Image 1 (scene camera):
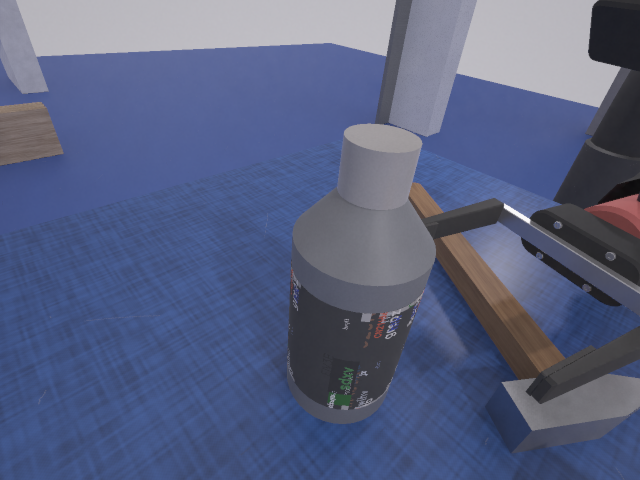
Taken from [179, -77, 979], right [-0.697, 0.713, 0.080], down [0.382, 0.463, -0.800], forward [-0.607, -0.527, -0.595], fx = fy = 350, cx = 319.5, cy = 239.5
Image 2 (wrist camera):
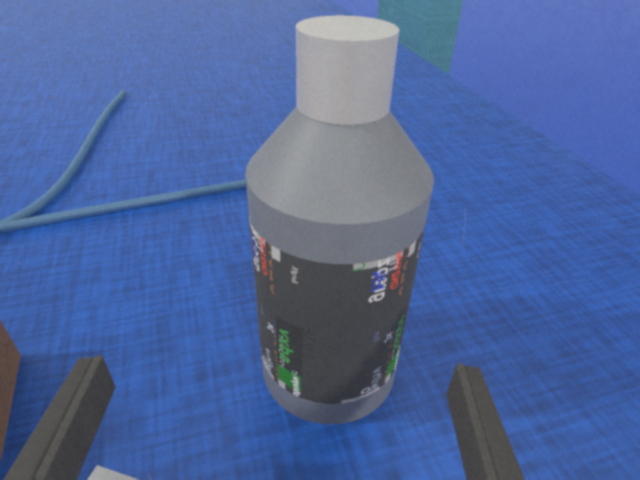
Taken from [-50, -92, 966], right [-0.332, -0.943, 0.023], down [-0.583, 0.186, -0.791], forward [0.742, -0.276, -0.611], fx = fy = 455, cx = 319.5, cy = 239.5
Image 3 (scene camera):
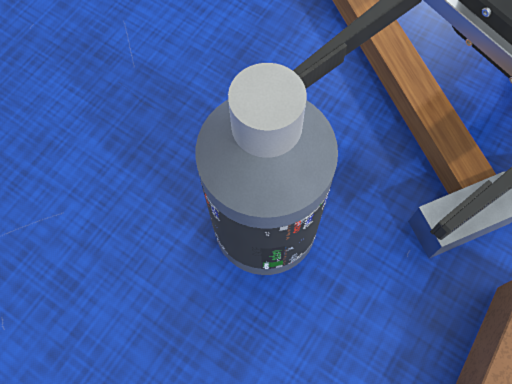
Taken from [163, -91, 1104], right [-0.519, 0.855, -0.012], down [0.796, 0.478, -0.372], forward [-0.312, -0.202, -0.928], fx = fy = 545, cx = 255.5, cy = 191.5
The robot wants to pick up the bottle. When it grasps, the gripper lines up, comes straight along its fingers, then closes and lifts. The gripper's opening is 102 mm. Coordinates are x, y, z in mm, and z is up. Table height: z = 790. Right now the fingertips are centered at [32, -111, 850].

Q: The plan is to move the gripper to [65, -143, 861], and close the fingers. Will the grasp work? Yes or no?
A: Yes
